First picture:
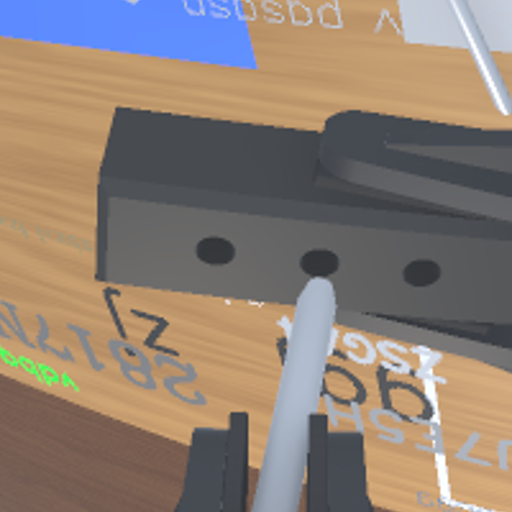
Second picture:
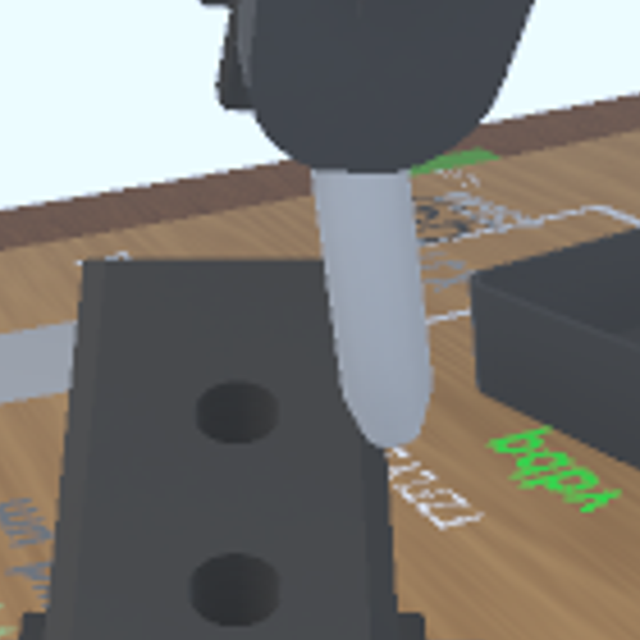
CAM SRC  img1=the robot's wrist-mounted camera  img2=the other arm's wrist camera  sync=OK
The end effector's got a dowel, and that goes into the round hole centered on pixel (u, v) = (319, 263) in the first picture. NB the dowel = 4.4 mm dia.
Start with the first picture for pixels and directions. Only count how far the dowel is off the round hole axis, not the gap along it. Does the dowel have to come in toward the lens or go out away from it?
out
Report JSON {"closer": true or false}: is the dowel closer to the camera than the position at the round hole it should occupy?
{"closer": true}
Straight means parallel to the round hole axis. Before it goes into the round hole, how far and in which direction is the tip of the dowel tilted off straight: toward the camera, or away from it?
6.7° toward the camera
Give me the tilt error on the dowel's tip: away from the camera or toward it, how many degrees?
Toward the camera, 6.7°
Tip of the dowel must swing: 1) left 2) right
1
